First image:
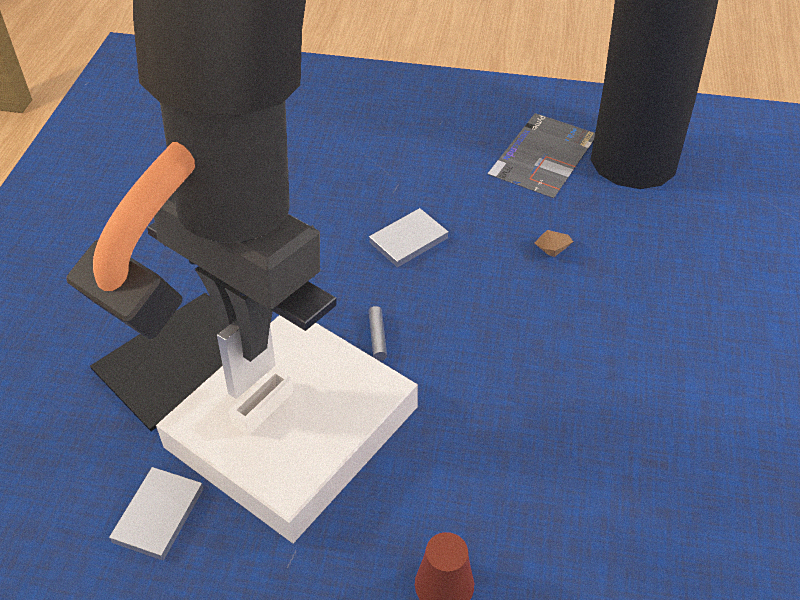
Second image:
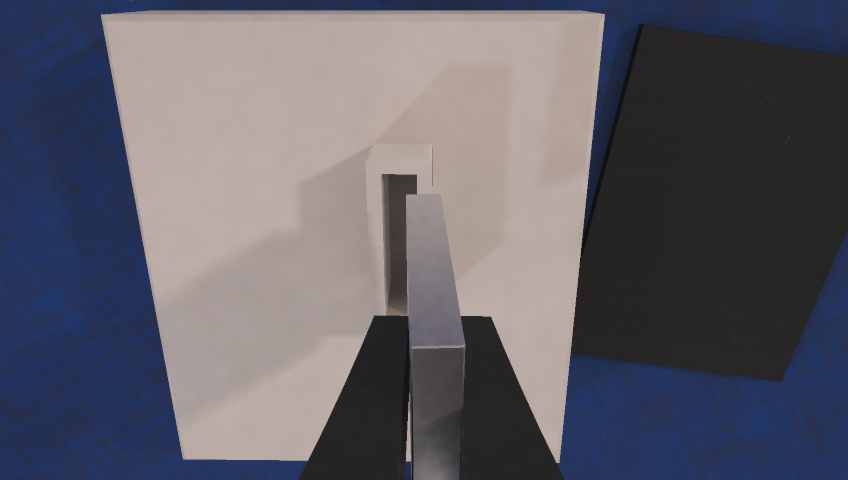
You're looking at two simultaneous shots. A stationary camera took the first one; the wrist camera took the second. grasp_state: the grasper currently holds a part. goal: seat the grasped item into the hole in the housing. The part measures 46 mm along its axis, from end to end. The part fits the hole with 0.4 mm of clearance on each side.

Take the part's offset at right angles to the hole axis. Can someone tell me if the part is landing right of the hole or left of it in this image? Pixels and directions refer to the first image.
It's landing left of it.

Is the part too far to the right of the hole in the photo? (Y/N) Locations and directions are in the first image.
N

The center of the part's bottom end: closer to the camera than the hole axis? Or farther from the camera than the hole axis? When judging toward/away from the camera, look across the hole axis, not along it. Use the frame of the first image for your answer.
farther

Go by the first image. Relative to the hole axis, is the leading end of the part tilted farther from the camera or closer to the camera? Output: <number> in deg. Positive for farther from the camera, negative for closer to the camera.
-5

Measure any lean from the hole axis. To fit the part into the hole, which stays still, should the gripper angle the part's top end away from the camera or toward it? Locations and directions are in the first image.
Angle the top end 5 degrees toward the camera.
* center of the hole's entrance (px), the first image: [260, 394]
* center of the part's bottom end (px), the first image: [252, 379]
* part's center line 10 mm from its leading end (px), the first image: [250, 367]
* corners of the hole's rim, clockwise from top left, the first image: [236, 410], [275, 373], [284, 379], [245, 416]
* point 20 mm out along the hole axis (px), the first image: [256, 372]
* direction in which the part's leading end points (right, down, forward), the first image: [0.00, 0.73, 0.68]
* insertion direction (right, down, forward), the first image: [0.00, 0.67, 0.74]
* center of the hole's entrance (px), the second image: [400, 249]
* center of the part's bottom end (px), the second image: [423, 270]
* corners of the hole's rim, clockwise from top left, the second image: [381, 174], [416, 174], [417, 318], [385, 318]
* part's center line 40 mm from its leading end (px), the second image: [434, 417]
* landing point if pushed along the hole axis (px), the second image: [424, 250]
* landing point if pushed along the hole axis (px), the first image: [254, 390]
